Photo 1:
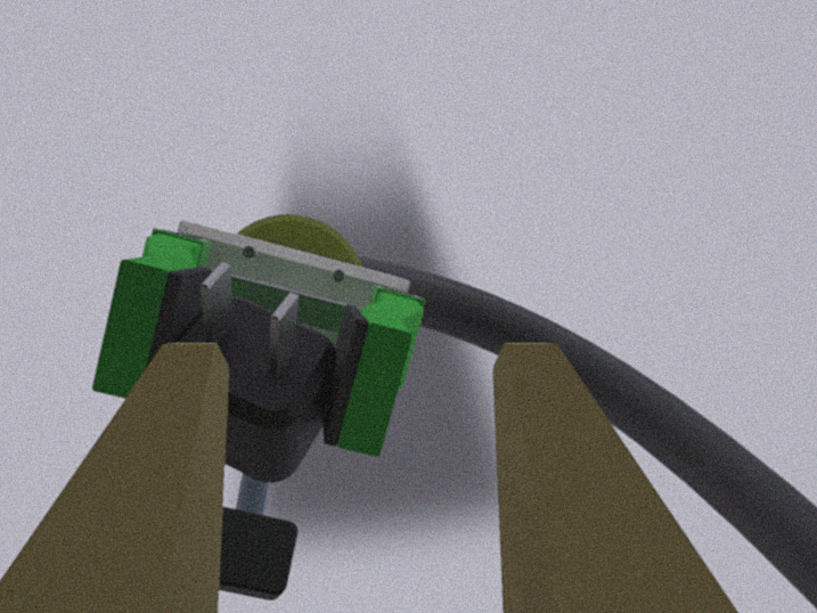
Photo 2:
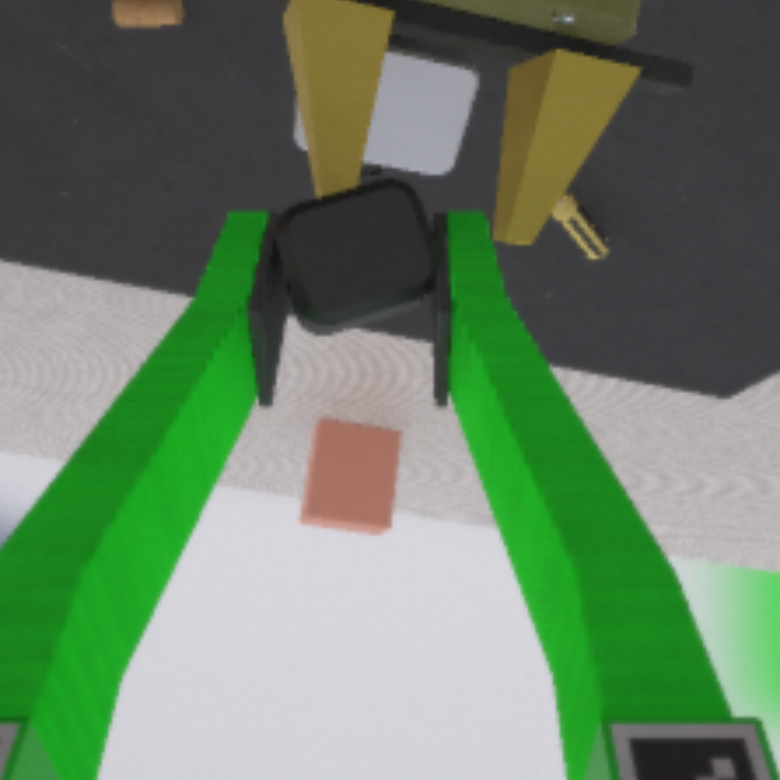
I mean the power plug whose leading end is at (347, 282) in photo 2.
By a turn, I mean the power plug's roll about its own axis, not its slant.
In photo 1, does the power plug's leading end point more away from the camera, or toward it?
Toward

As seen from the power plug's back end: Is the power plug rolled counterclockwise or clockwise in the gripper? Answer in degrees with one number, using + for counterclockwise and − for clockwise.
18

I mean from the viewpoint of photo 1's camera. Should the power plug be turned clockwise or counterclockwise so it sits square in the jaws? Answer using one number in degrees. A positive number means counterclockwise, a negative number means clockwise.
18

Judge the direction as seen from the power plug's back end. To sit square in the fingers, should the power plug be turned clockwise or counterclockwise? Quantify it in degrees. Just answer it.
18 deg clockwise
